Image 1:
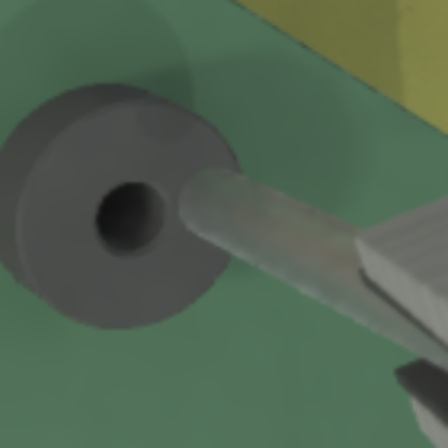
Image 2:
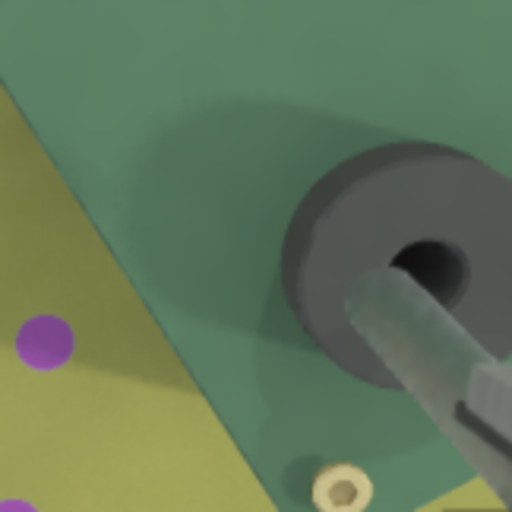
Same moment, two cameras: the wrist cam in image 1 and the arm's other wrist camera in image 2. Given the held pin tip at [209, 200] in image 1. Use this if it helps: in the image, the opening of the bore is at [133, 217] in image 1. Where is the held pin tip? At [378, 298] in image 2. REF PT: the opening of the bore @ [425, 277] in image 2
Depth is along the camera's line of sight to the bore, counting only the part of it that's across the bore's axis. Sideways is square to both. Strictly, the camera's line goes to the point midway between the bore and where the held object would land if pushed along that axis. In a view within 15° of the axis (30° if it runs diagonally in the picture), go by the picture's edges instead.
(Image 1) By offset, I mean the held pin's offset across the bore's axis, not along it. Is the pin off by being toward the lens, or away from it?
Away from the lens, 2 mm.

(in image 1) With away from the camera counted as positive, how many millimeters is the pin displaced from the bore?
2 mm

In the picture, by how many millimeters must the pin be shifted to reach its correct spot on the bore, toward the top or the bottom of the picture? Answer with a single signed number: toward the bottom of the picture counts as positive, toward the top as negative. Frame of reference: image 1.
+4 mm

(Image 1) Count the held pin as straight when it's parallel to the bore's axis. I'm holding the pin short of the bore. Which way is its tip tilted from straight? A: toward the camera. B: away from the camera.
B

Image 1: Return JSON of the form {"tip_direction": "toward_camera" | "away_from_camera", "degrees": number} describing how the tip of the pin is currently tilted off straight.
{"tip_direction": "away_from_camera", "degrees": 3.8}
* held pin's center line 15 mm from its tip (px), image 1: [295, 242]
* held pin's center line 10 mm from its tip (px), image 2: [415, 337]
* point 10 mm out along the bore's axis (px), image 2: [461, 306]
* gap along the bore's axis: 5 mm
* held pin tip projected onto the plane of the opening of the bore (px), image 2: [364, 284]
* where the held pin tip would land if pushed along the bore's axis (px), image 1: [182, 185]
